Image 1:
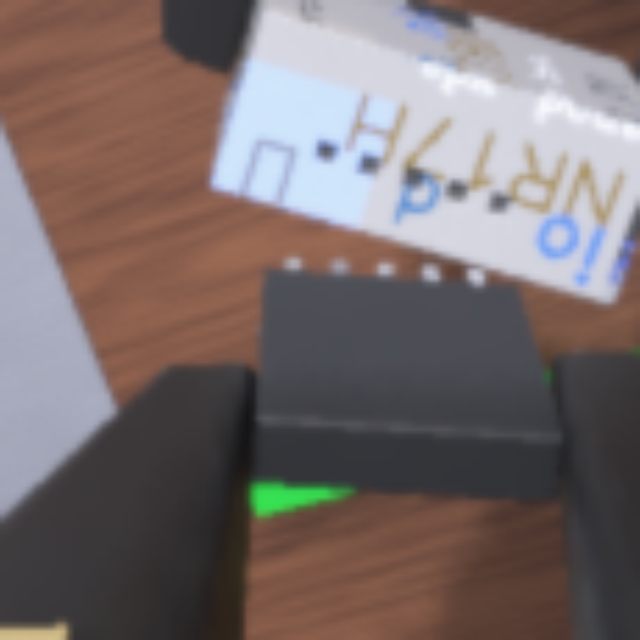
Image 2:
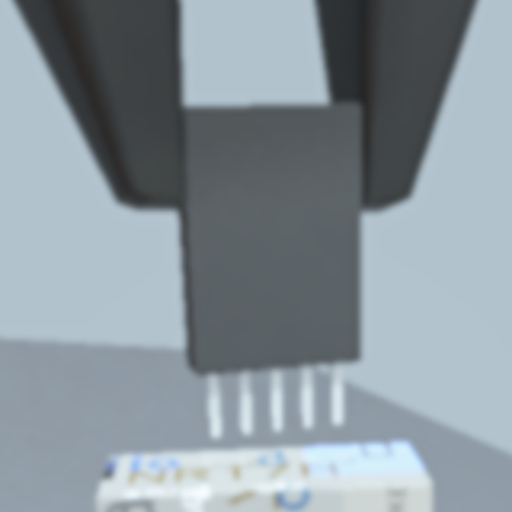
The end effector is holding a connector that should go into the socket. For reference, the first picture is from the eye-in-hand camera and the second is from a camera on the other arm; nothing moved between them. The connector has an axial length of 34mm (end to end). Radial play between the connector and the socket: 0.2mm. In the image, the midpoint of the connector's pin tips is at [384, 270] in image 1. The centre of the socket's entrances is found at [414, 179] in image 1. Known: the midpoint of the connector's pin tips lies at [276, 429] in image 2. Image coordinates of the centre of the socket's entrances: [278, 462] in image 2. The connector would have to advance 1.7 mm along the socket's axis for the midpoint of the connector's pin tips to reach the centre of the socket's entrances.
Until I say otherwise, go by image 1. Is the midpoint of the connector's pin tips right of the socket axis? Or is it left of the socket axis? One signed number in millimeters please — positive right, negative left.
-3.4

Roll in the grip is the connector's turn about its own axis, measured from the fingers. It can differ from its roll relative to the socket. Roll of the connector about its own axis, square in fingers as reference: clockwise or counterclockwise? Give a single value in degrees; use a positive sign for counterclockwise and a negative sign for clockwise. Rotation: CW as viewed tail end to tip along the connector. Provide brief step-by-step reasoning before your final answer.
Across its tip, its midline runs from [286, 264] to [481, 277]
Square in the fingers, that would run from [286, 276] to [481, 265]
So it's rolled about 7° clockwise
=> -7

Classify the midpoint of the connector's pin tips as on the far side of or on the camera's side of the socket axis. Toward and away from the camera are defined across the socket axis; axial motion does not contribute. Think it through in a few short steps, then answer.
Image 1: tip at [384, 270], socket at [414, 179]
Image 2: tip at [276, 429], socket at [278, 462]
Let g be the gap along the axis, d the offset away from image 1's camera, and s the offset to the right in image 1
s ≈ -3.4 mm
In image 1 it looks 6.3 mm out along the axis: 0.29 g + 0.95 d + 0.04 s = 6.3
In image 2 it looks 3.7 mm out along the axis: 0.96 g + 0.26 d - 0.14 s = 3.7
Solving: g = 1.7 mm, d = 6.3 mm
=> Far side

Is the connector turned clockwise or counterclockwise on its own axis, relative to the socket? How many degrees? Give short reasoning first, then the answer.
Across its tip, its midline runs from [286, 264] to [481, 277]
Matched to the socket, that would run from [290, 243] to [476, 297]
So it's rolled about 13° counterclockwise
=> Counterclockwise, 13°

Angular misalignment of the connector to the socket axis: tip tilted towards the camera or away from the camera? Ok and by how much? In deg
0°

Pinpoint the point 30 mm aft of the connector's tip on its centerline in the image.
[405, 436]

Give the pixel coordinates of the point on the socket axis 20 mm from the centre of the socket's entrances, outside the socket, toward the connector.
[431, 267]

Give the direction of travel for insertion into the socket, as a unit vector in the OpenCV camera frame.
[-0.04, -0.33, 0.94]

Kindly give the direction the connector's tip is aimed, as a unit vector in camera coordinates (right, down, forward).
[-0.04, -0.33, 0.94]

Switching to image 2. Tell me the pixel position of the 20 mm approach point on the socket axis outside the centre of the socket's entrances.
[272, 269]

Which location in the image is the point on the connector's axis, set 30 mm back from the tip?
[267, 143]

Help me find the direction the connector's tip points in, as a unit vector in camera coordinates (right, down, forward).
[0.03, 0.94, 0.34]

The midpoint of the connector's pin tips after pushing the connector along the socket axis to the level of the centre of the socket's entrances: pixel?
[276, 443]

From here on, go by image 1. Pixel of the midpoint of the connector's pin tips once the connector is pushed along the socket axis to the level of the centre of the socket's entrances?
[383, 263]
